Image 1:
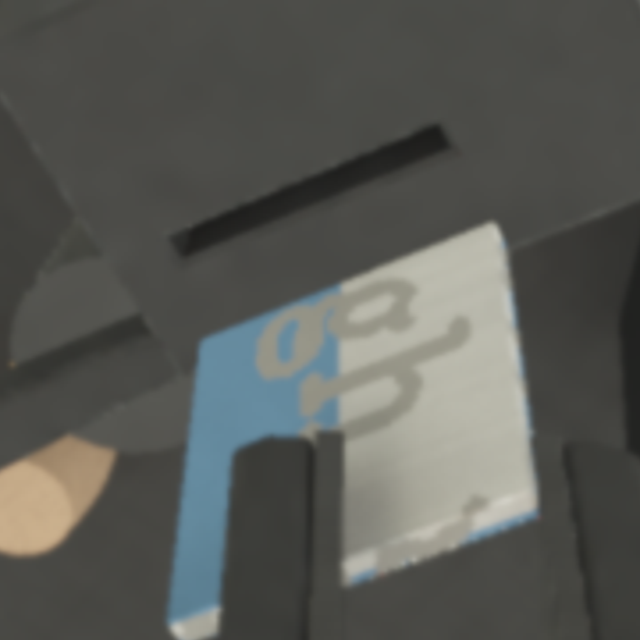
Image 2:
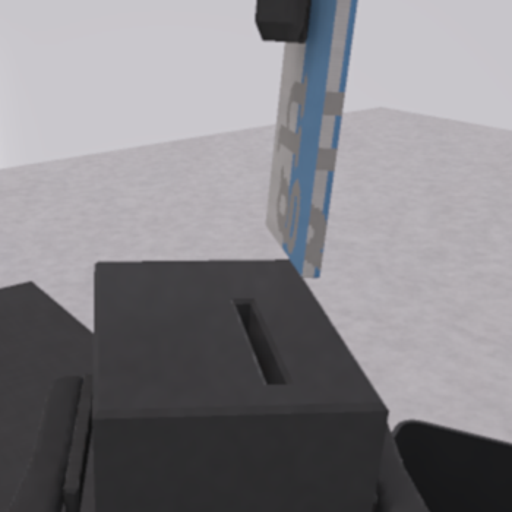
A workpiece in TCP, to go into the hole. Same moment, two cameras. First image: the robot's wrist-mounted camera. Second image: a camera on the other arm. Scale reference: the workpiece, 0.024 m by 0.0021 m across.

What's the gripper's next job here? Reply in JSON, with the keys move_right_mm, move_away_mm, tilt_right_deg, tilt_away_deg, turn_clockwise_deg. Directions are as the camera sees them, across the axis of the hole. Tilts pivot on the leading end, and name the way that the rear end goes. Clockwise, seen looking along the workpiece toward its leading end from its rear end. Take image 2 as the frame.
{"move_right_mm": -3.0, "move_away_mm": -3.7, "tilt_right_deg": -1, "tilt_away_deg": -4, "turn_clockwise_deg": -2}

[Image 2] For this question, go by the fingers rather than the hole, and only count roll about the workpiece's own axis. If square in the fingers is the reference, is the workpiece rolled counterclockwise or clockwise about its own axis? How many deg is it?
27 deg counterclockwise
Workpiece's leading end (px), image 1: (350, 292)
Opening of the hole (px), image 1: (306, 196)
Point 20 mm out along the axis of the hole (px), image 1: (279, 332)
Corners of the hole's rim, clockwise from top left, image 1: (166, 239), (438, 125), (451, 151), (180, 263)
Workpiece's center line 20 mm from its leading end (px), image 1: (350, 452)
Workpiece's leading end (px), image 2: (289, 249)
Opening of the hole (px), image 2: (258, 336)
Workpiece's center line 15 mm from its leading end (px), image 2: (303, 129)
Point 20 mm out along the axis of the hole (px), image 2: (270, 186)
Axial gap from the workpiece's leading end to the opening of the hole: 0.0109 m
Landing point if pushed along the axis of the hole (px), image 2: (282, 326)
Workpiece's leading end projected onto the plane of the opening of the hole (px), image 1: (360, 221)

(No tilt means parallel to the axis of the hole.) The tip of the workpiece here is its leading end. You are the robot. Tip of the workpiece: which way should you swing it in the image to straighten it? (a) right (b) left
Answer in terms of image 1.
a
